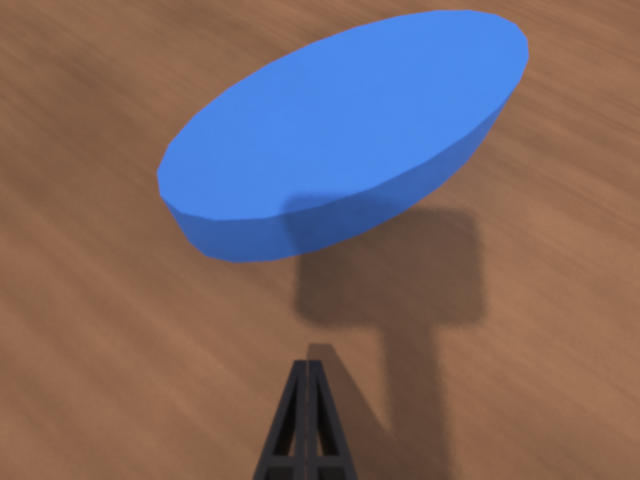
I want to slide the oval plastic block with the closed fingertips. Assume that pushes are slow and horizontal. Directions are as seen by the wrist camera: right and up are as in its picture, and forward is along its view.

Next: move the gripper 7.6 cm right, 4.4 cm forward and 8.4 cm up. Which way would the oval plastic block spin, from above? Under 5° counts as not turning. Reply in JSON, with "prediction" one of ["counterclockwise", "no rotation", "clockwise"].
{"prediction": "no rotation"}

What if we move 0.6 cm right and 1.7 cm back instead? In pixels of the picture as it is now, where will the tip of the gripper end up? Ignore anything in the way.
(331, 412)

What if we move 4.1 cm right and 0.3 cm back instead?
(473, 386)
